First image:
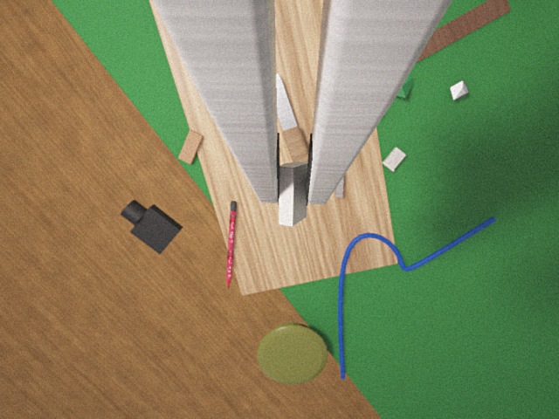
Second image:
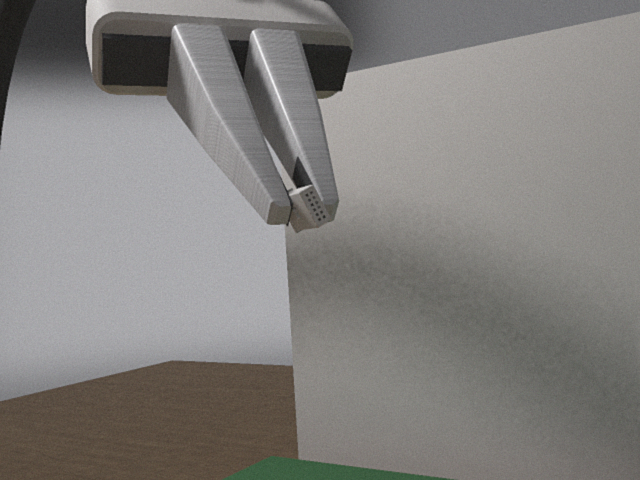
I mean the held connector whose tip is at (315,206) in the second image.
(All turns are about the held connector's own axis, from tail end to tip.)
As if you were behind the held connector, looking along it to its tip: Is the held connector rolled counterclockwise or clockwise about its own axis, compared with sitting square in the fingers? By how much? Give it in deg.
clockwise, 26°
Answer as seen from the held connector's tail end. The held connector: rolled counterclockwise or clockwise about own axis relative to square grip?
clockwise
